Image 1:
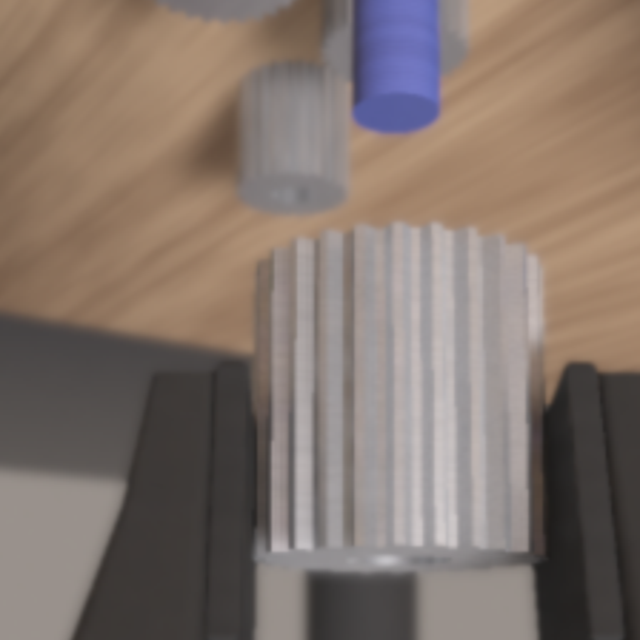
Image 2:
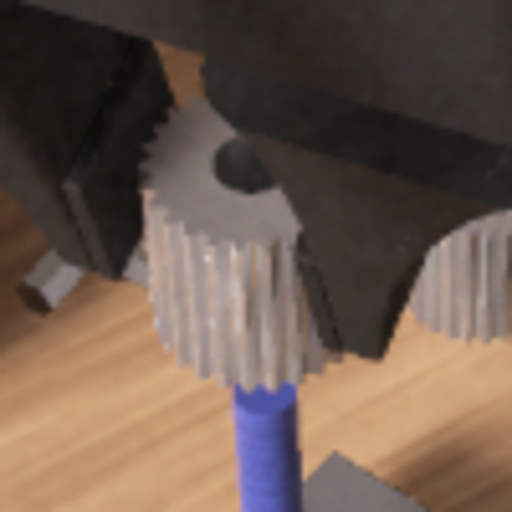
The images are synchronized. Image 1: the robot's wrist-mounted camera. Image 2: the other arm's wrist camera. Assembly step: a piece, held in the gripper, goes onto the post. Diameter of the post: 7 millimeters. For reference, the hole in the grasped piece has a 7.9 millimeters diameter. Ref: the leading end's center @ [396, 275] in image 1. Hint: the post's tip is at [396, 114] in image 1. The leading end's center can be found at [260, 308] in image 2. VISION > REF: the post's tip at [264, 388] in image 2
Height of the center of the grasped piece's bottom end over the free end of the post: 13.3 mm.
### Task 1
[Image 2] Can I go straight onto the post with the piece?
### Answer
Yes. It's lined up and straight, so push it straight on.
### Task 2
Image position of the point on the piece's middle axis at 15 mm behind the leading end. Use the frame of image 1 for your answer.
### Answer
[398, 464]
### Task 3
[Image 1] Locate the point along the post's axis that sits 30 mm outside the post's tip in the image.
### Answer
[399, 485]
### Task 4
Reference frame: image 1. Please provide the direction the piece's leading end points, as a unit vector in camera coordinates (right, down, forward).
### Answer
[0.00, -0.99, 0.14]
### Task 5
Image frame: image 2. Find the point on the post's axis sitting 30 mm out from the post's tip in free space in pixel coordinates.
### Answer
[252, 203]
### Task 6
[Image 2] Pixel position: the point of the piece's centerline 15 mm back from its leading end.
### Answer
[255, 213]
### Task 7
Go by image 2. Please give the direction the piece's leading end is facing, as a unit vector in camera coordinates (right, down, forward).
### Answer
[-0.01, 0.63, 0.78]
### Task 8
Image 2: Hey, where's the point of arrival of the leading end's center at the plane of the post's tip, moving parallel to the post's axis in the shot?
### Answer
[265, 387]
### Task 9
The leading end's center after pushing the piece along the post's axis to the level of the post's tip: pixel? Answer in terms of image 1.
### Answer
[395, 115]
